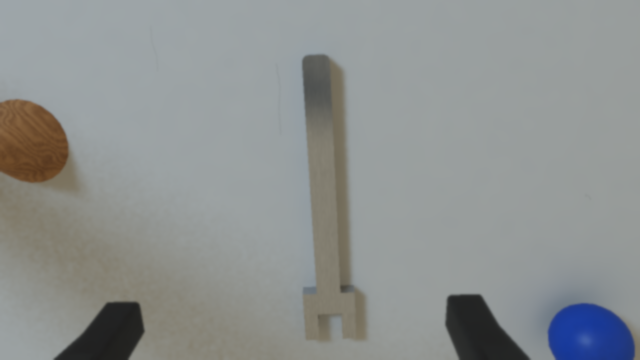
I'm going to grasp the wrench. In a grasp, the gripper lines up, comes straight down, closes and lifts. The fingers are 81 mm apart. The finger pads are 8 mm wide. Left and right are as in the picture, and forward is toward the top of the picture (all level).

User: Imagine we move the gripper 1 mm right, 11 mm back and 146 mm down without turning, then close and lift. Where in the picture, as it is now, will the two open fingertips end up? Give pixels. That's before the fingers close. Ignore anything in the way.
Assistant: (242, 181) and (382, 177)

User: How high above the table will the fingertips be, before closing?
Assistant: 3 mm

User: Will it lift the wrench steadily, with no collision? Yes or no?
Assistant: Yes

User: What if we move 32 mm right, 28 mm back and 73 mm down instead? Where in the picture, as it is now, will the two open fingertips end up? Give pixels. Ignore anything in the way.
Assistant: (286, 273) and (471, 269)

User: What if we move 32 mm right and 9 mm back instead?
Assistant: (262, 345) and (559, 339)

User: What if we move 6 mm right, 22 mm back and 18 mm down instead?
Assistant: (190, 342) and (442, 337)

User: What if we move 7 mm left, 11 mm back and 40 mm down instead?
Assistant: (168, 275) and (393, 270)

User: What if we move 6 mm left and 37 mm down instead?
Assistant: (166, 252) and (401, 247)

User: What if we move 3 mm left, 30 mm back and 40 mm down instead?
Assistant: (184, 322) and (402, 317)

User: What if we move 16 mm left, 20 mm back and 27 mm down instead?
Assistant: (134, 318) and (372, 313)
